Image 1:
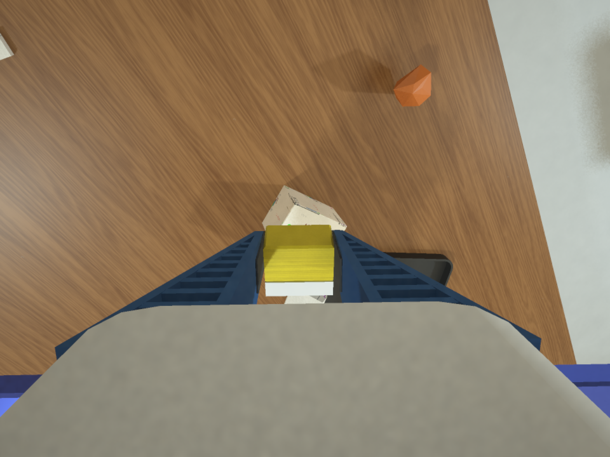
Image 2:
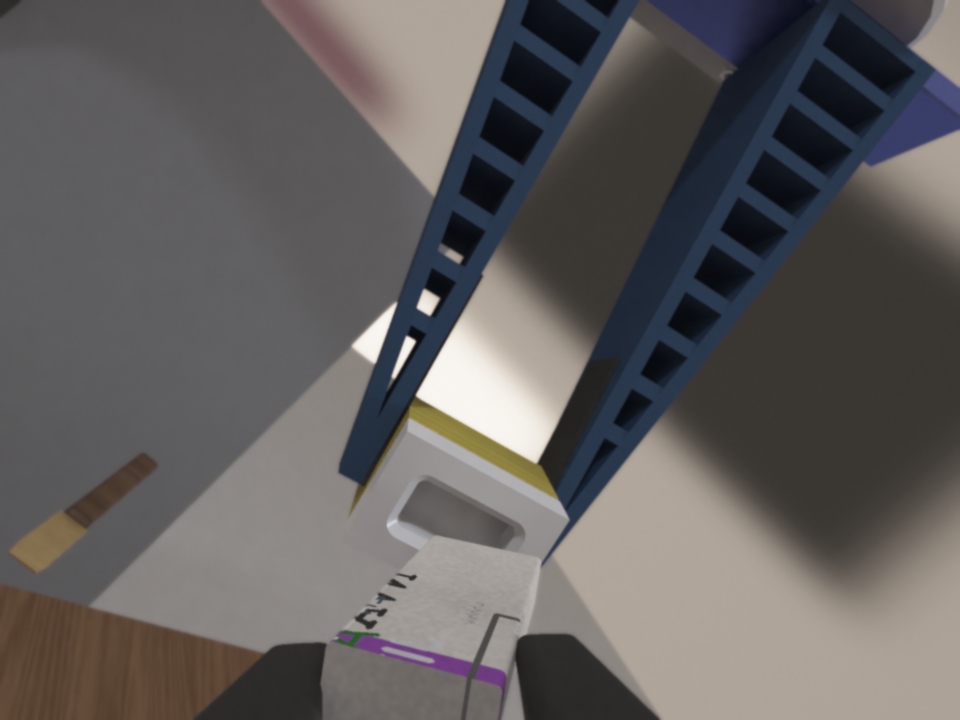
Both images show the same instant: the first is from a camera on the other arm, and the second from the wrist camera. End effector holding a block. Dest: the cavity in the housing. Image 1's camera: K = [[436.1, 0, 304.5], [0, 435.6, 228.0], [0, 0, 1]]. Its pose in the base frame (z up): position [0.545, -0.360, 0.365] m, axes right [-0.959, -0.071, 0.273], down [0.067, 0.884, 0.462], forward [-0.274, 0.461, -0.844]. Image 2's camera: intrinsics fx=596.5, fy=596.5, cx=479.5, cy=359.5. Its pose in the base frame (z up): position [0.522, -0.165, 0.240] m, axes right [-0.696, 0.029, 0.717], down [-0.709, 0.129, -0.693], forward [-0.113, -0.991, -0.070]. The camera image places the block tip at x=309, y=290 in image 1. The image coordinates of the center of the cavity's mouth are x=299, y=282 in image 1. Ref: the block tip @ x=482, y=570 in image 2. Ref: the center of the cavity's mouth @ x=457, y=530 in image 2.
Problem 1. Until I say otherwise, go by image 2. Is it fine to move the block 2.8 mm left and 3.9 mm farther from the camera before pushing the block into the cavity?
No. That move goes the wrong way. Tilt the block's rear end 15° right and 13° farther from the camera, pivoting on its tip. Turn it 23° clockwise, as seen from its rear end. Shift the block 2.8 mm left and 3.9 mm closer to the camera. Then push it straight in.
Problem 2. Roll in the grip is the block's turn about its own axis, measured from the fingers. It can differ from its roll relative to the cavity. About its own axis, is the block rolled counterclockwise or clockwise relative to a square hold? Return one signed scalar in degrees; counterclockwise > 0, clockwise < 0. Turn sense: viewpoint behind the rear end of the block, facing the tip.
-10
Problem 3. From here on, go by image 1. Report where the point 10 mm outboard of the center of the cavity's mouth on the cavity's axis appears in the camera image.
x=299, y=300
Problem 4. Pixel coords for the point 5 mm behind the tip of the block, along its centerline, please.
x=305, y=299
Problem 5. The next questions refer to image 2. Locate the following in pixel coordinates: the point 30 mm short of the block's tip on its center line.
x=419, y=679
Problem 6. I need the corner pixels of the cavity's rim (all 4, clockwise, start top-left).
x=421, y=480, x=519, y=533, x=491, y=577, x=393, y=526
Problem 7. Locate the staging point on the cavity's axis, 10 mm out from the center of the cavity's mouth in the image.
x=460, y=564
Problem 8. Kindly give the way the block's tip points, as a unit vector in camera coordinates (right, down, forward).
[0.20, 0.01, 0.98]
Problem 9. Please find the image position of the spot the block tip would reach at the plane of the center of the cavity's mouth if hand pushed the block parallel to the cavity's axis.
x=478, y=550
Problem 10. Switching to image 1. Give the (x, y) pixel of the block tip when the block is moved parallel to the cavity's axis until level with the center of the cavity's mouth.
x=309, y=280
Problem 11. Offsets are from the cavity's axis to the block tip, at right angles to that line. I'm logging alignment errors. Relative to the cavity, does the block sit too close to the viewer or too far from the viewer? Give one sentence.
It sits too far from the viewer.
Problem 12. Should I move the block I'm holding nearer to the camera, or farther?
I should move it nearer.
